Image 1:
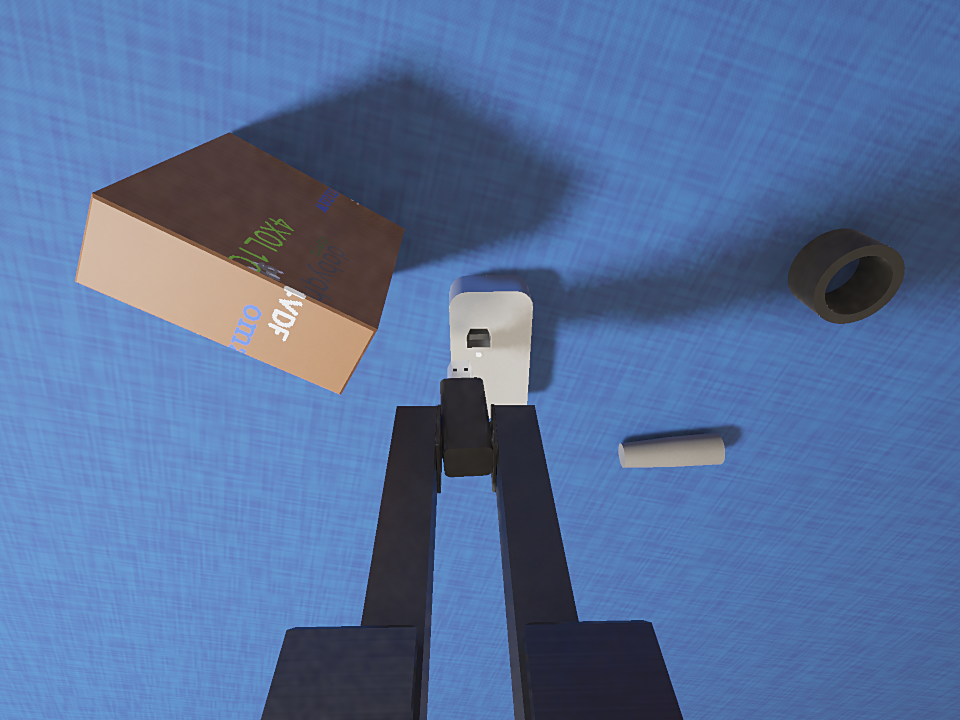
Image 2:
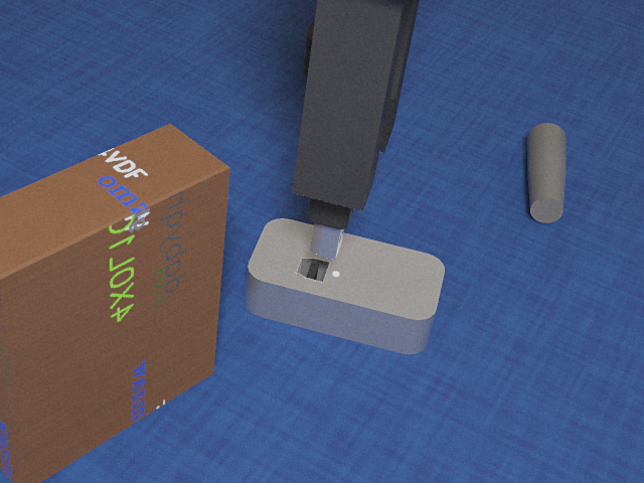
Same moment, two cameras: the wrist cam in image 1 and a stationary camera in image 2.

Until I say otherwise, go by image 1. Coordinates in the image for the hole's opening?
(478, 338)
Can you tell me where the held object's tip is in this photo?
(459, 369)
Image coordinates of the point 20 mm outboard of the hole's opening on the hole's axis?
(480, 369)
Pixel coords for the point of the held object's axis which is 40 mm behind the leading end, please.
(467, 452)
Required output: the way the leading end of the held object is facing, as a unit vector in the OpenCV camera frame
[-0.08, -0.55, 0.83]
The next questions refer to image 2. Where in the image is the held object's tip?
(325, 248)
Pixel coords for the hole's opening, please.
(312, 268)
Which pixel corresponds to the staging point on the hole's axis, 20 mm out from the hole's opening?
(321, 214)
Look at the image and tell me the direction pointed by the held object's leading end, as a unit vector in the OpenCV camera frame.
[-0.13, 0.78, 0.62]
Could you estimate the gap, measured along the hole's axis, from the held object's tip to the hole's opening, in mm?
15 mm
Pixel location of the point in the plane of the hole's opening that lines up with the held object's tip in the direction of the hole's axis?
(318, 287)
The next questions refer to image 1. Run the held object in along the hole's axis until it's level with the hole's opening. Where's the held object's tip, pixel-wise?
(459, 346)
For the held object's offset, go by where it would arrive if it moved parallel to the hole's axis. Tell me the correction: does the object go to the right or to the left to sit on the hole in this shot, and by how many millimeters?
To the right, 7 millimeters
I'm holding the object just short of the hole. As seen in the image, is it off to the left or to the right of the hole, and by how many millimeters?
To the left, 7 mm
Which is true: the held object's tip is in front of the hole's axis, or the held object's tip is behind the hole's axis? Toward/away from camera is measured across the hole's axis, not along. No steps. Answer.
behind
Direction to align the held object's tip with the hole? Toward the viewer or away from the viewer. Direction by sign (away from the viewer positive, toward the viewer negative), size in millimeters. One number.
-3
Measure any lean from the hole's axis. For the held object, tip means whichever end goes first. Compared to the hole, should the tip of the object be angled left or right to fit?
Right.
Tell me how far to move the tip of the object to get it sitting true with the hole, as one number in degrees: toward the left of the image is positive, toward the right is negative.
-3°
